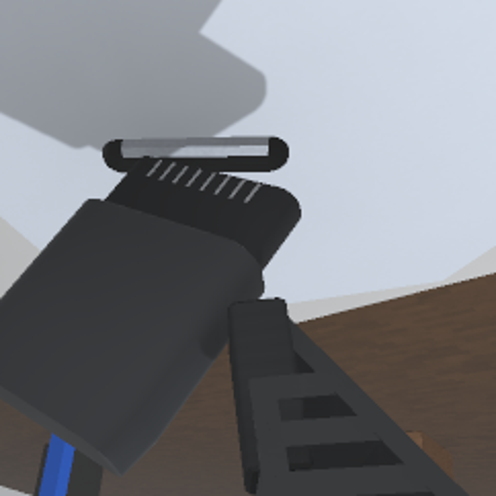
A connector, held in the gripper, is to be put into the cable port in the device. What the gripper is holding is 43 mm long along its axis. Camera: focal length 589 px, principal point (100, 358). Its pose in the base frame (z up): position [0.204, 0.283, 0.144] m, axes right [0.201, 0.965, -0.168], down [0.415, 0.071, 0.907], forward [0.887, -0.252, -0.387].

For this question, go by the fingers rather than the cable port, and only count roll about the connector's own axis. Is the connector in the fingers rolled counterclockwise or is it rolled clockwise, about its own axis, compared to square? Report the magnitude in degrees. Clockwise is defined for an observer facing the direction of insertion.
10.4 deg counterclockwise

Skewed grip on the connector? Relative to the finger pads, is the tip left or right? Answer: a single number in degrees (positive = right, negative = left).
37.9
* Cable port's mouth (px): (192, 155)

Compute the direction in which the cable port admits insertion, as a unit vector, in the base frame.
[0.00, 0.00, -1.00]

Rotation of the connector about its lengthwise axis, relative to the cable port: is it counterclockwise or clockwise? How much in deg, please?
11.4 deg counterclockwise

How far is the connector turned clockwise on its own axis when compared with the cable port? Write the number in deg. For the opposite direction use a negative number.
-11.4

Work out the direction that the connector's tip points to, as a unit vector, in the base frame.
[0.03, 0.46, -0.89]

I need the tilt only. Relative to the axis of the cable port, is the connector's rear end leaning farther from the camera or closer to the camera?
Farther

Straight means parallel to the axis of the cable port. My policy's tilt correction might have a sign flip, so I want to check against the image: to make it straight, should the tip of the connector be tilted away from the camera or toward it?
The tip should be tilted away from the camera.
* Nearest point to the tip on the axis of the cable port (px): (187, 189)
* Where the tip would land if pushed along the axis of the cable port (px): (218, 153)
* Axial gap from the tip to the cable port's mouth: 6.6 mm
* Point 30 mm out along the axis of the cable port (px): (168, 328)
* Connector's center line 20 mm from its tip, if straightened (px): (200, 305)
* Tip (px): (214, 187)
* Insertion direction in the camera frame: [0.17, -0.91, 0.39]

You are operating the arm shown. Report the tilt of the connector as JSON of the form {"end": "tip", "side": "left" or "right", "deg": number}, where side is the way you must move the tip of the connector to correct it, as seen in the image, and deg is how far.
{"end": "tip", "side": "left", "deg": 27.3}
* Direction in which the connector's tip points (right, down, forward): [0.60, -0.76, 0.25]
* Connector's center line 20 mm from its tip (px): (135, 286)
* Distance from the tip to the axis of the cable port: 4.0 mm
